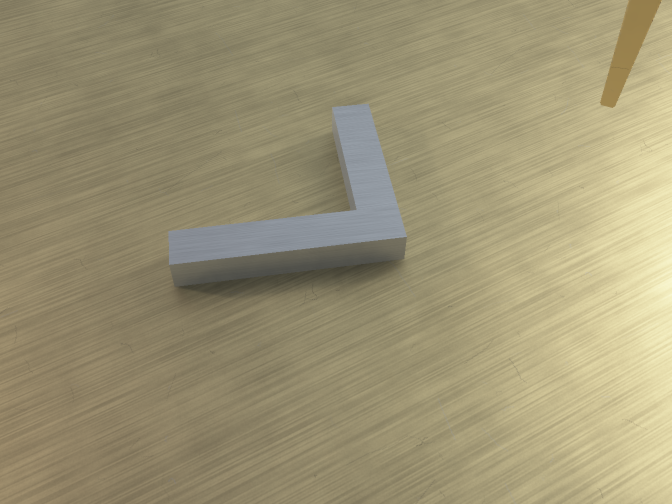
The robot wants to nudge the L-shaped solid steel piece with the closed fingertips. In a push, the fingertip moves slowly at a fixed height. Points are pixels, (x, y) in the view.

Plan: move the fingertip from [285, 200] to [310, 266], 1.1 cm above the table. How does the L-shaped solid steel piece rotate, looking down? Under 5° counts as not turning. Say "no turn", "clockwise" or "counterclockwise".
counterclockwise

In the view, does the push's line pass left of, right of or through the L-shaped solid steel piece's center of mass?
Left of it

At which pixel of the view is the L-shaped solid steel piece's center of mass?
[320, 210]

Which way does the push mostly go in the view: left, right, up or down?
down
